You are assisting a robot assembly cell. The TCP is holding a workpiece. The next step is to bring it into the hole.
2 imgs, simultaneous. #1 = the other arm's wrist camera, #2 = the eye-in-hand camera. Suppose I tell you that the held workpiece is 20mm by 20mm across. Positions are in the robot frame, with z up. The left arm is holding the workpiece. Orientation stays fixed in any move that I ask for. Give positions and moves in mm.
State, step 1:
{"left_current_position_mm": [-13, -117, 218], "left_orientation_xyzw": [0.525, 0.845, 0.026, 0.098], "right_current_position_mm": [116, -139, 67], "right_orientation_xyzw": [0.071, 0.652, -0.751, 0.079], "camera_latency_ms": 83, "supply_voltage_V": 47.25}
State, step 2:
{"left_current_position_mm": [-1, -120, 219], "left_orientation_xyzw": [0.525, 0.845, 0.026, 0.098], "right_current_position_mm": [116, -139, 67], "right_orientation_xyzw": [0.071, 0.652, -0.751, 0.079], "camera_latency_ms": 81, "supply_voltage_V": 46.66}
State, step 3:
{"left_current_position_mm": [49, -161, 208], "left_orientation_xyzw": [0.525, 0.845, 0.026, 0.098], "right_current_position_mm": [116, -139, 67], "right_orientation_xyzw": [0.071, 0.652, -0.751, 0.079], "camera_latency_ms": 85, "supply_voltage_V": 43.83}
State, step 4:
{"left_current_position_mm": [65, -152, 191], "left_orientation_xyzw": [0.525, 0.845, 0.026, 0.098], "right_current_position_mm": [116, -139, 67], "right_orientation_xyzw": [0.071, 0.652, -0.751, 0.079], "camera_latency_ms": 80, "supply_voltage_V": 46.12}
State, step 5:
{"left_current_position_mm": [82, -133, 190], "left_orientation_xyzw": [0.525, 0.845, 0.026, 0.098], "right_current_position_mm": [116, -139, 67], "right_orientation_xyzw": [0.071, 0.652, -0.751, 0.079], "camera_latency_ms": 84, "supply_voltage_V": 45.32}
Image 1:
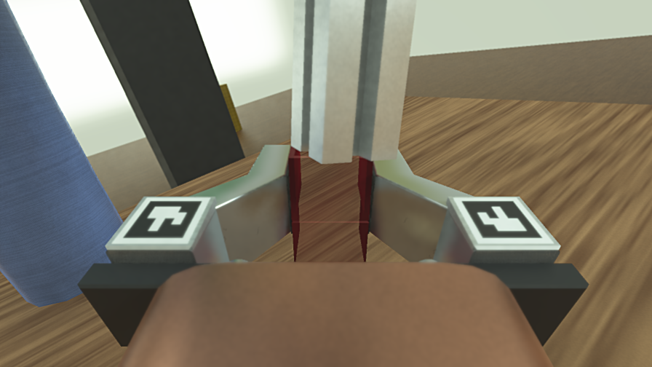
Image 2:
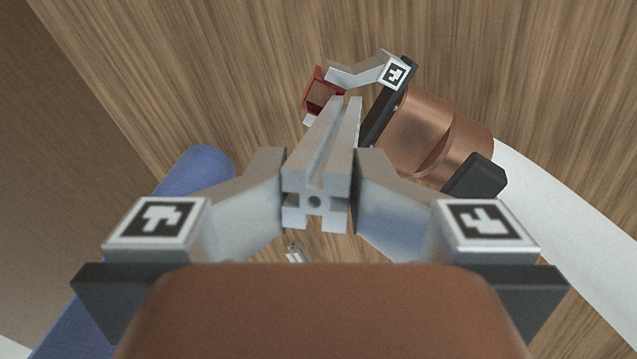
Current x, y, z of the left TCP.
[82, -133, 190]

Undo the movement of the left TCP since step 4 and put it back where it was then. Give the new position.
[65, -152, 191]

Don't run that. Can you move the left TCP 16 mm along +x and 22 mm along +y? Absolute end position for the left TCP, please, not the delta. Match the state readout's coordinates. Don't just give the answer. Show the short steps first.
Now at [82, -133, 190]
Move by [16, 22, 0]
x: 82 + 16 = 98
y: -133 + 22 = -111
z: 190 + 0 = 190
Answer: [98, -111, 190]
